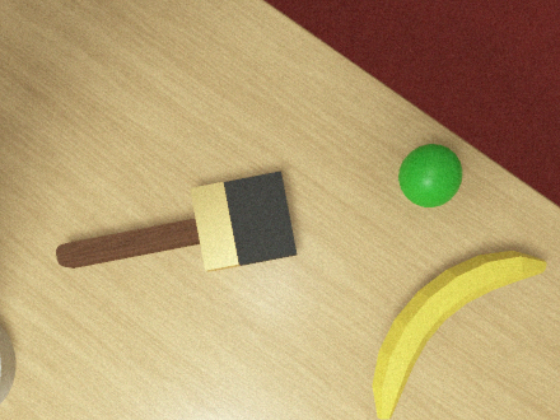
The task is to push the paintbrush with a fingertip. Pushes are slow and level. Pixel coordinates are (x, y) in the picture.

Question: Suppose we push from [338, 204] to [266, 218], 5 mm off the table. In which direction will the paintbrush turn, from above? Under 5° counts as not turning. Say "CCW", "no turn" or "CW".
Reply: no turn

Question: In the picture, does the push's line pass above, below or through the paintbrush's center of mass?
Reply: Through it

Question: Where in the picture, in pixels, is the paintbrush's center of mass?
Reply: [205, 229]

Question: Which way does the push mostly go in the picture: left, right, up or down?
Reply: left
